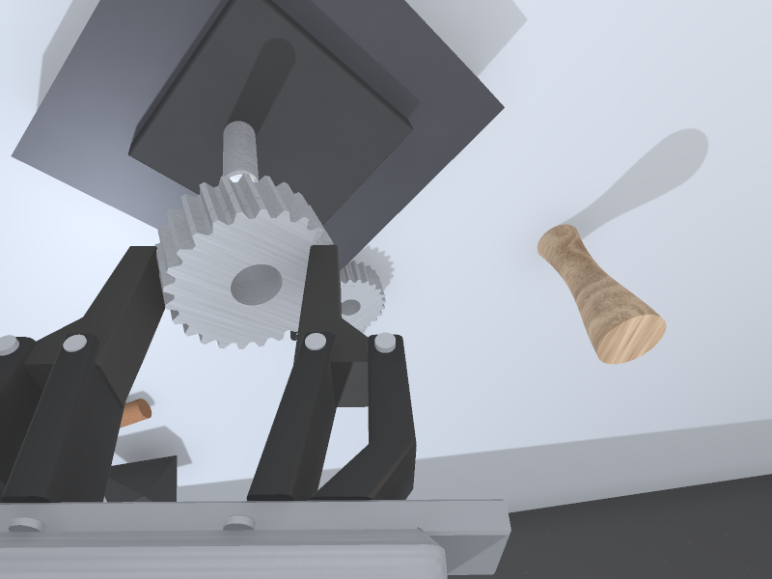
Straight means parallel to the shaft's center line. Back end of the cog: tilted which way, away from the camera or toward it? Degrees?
Toward the camera, 2.5°

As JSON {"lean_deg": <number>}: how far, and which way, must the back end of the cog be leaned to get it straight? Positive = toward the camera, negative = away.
{"lean_deg": -2.5}

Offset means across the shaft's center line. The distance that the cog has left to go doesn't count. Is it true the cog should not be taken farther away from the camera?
No

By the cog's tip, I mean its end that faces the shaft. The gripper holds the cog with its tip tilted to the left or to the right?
The tip is tilted to the left.

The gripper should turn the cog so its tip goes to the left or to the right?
So the tip goes to the right.

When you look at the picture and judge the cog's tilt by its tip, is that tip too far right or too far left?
The tip is too far left.
